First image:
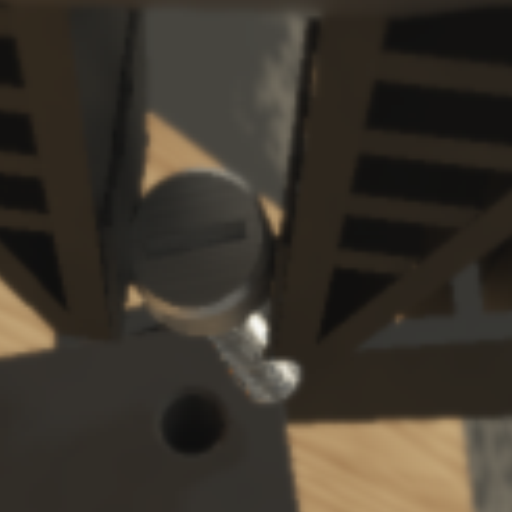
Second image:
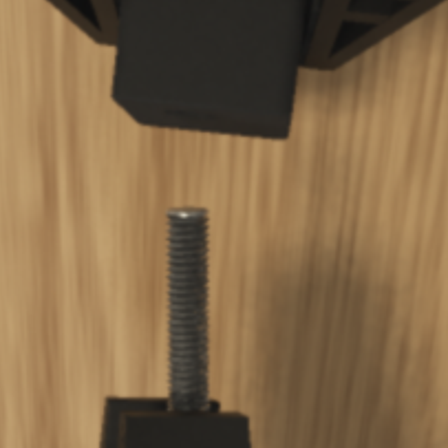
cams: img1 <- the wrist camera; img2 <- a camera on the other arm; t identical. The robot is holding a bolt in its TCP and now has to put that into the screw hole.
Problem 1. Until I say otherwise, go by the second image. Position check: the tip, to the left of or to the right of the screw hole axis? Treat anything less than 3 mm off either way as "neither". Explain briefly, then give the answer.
Tip at [187, 209], screw hole at [190, 114]
Gap along the axis ≈ 11.1 mm
Pushed straight in, it lands at [199, 109]
Its miss has a component of 8.3 px to the right
Scale that way ≈ 8.85 px/mm
Offset = 8.3 / 8.85 = 0.9 mm
Answer: neither

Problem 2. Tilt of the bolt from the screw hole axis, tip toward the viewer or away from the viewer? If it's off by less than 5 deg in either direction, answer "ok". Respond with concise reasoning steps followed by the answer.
If it were straight, the bolt would be seen about 88° from end-on
It's seen about 97° from end-on
Its back end leans 97 - 88 = 9° away from the viewer, so its tip points toward the viewer
Answer: Toward

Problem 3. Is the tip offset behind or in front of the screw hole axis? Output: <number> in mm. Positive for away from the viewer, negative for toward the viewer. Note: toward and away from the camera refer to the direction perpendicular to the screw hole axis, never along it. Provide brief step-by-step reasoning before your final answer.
The second image: tip at [187, 209], screw hole at [190, 114]
The first image: tip at [268, 372], screw hole at [191, 422]
Let g be the gap along the axis, d the offset away from the second image's camera, and s the offset to the right in the second image
s ≈ 0.9 mm
In the second image it looks 10.3 mm out along the axis: 0.99 g + 0.11 d = 10.3
In the first image it looks 6.3 mm across the axis (right is positive): -1.0 d - 0.05 s = 6.3
Solving: g = 11.1 mm, d = -6.3 mm
Answer: -6.3
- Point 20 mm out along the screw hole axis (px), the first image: [180, 317]
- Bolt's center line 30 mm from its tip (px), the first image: [196, 242]
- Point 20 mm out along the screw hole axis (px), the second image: [170, 285]
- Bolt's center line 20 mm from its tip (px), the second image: [188, 383]
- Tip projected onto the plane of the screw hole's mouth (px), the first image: [268, 427]

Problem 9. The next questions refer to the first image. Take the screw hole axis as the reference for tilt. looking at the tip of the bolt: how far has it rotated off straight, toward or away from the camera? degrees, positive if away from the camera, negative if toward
+7°

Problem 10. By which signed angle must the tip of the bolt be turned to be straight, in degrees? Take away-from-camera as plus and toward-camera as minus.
-7°
